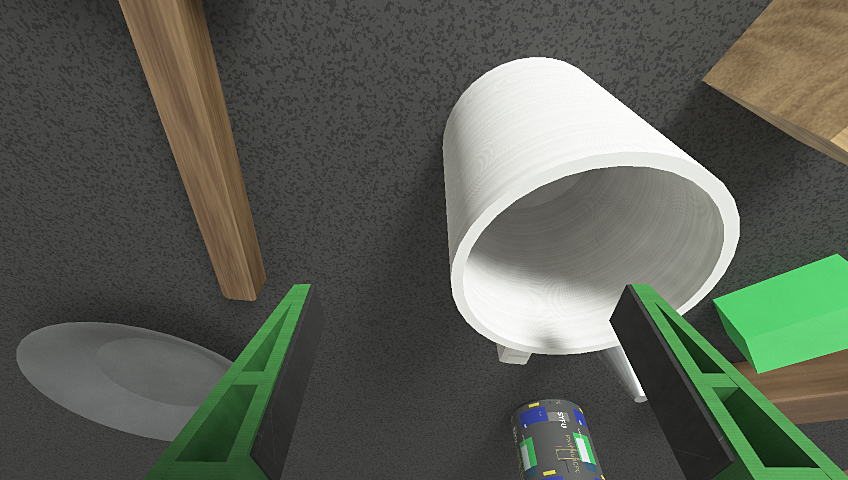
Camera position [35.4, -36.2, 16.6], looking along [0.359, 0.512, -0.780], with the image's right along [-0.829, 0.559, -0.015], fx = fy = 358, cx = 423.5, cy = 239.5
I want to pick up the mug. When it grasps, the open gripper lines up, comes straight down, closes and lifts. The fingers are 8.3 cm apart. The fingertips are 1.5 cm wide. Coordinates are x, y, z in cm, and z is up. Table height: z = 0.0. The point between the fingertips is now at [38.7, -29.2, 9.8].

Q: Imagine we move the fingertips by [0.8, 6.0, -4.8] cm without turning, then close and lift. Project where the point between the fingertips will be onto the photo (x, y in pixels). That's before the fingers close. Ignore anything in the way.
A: [507, 303]

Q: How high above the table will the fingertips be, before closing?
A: 5.1 cm

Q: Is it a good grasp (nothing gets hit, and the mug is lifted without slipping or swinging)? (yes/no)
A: yes

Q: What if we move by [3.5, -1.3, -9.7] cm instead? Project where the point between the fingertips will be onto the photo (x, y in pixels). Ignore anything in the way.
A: [378, 168]

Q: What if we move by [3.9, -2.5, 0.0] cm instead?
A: [305, 303]

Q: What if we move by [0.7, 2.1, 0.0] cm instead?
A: [482, 347]

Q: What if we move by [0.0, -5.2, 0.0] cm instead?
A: [343, 162]

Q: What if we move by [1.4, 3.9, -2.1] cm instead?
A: [482, 331]

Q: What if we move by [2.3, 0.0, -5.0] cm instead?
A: [409, 231]

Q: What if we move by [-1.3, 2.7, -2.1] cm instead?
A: [533, 288]
